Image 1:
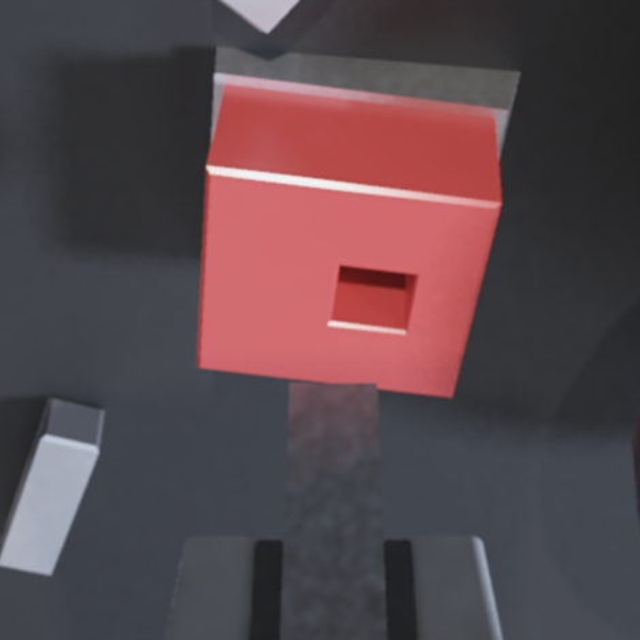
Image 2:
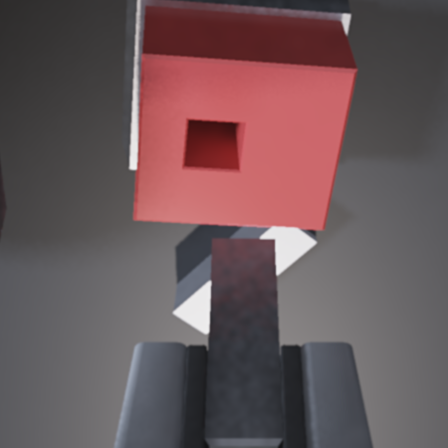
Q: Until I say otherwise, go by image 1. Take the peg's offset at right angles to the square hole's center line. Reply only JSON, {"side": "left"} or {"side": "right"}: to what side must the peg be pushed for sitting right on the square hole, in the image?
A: {"side": "right"}
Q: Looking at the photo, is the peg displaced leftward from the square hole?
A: Yes
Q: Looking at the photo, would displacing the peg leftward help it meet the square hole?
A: No
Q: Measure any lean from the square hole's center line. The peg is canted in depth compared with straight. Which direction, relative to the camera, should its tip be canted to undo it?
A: Toward the camera
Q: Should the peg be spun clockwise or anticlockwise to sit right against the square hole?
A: clockwise
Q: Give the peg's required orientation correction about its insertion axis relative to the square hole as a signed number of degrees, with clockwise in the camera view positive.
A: 6°
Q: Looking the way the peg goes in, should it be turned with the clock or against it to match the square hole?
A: With it
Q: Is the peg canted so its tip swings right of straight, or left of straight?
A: Left
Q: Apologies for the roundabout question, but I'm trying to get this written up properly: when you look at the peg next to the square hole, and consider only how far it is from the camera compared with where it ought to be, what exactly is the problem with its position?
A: It's too close to the camera
